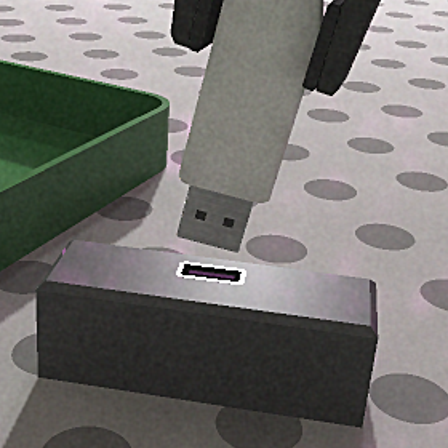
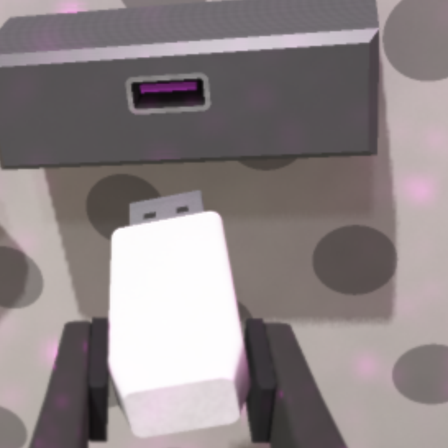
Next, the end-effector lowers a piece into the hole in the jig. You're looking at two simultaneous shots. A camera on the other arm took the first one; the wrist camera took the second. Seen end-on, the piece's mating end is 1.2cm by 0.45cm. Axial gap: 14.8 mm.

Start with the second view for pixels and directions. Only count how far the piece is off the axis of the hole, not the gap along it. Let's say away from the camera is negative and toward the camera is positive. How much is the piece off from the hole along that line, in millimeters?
-12.6 mm
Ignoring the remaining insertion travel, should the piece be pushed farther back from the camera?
No.
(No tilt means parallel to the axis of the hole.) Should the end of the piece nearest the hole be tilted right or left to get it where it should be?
right
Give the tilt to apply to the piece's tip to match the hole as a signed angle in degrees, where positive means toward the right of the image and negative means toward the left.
+10°
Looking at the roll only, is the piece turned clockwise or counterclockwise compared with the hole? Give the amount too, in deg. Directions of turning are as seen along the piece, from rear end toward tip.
counterclockwise, 4°
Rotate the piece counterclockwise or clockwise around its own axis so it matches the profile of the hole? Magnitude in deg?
clockwise, 4°
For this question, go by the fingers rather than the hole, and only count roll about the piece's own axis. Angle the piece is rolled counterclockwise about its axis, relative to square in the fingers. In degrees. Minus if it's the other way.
13
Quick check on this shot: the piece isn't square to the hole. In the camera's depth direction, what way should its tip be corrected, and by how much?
Toward the camera, 4°
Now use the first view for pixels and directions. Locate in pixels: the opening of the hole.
(211, 273)
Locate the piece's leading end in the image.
(208, 239)
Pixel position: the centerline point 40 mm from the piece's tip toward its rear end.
(266, 36)
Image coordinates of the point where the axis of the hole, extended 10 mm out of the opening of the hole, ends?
(214, 230)
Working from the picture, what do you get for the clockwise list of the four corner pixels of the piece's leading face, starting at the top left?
(178, 226), (239, 242), (238, 253), (176, 237)
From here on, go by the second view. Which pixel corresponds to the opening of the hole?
(168, 93)
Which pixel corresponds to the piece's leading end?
(167, 207)
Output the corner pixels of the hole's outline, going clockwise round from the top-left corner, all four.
(130, 82), (202, 77), (205, 105), (134, 109)
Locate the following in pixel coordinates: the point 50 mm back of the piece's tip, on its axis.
(181, 406)
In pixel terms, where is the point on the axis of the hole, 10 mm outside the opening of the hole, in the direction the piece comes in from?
(158, 117)
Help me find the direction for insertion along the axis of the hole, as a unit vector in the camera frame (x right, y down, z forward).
[0.18, -0.56, 0.81]
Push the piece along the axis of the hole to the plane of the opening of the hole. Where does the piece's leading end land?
(179, 167)
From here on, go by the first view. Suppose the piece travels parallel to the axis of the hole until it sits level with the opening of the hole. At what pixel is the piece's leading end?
(203, 306)
